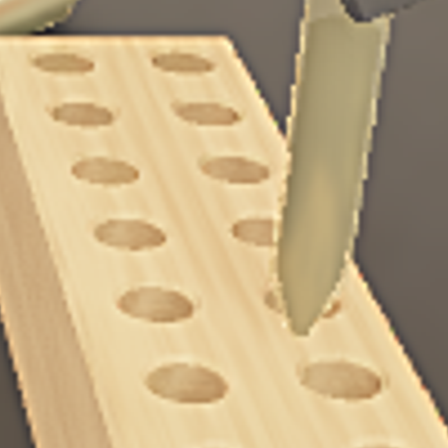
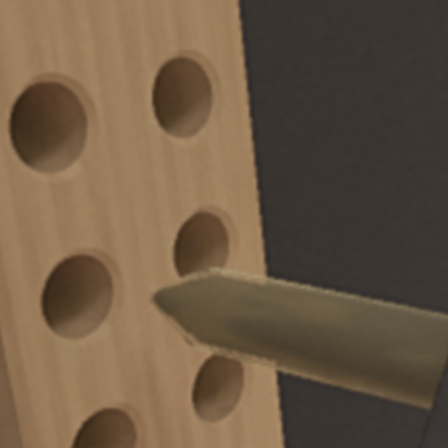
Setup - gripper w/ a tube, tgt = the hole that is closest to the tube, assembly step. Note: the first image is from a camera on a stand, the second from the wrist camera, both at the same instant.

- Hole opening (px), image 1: (342, 374)
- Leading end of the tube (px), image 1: (298, 335)
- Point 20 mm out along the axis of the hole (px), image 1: (358, 280)
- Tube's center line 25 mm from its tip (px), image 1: (317, 214)
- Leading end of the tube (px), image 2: (156, 296)
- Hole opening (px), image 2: (83, 298)
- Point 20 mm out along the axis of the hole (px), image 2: (165, 318)
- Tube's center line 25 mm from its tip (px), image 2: (263, 321)
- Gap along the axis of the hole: 7.9 mm
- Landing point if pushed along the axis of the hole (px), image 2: (125, 289)
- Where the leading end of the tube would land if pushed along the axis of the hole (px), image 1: (293, 372)
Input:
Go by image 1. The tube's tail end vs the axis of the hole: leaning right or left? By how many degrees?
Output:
0 degrees
